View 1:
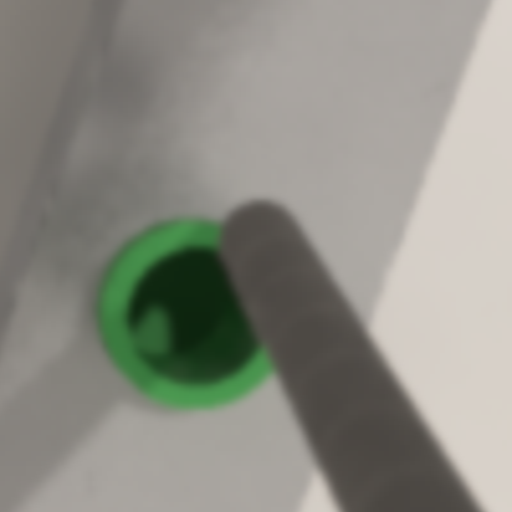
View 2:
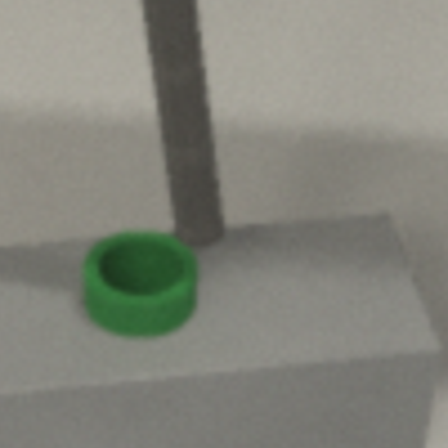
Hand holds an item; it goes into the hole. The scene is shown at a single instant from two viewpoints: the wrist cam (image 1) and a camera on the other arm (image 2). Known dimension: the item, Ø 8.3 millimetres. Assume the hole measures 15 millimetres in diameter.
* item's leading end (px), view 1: (259, 239)
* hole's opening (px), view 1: (197, 316)
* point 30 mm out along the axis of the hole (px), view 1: (238, 348)
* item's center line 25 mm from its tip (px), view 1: (287, 289)
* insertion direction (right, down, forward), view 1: [0.05, -0.12, 0.99]
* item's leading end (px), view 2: (200, 232)
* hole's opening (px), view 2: (140, 266)
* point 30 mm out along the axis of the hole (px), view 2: (140, 126)
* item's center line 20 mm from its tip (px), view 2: (187, 139)
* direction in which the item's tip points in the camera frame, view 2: [0.09, 0.72, 0.69]
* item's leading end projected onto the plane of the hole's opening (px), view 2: (199, 269)
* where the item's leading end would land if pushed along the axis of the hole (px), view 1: (247, 234)
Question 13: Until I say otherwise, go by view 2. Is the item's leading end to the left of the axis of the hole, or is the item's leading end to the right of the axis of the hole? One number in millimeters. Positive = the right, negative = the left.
+10.1
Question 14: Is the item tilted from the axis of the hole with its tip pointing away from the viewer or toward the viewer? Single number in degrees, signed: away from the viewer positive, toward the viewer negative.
+1
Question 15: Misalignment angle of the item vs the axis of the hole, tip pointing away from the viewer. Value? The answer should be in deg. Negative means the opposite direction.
+1
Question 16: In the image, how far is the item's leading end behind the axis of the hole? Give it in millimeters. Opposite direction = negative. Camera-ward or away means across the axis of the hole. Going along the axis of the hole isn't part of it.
-0.4
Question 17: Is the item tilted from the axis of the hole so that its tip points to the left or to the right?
right
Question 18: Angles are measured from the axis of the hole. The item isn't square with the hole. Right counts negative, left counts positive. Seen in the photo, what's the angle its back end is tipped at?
7°
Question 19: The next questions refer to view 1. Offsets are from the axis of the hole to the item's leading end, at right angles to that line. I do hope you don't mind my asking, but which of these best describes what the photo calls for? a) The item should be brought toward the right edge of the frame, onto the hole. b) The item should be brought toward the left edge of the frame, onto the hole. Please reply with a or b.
b
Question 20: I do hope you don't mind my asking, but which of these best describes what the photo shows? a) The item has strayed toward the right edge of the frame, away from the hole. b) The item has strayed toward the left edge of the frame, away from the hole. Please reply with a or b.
a
